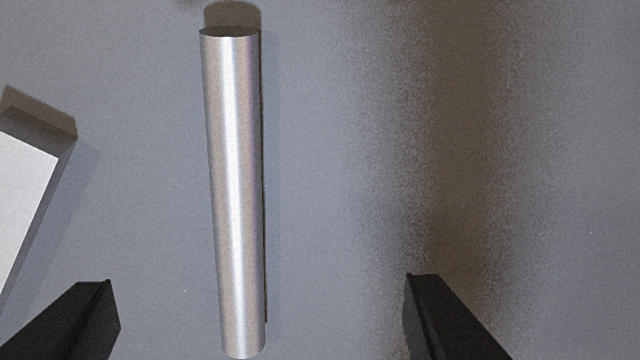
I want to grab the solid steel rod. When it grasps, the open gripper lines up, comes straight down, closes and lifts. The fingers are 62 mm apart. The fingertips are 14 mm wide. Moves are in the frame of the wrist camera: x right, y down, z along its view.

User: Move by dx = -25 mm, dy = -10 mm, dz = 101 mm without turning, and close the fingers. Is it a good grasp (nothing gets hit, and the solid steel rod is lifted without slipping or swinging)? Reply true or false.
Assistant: false
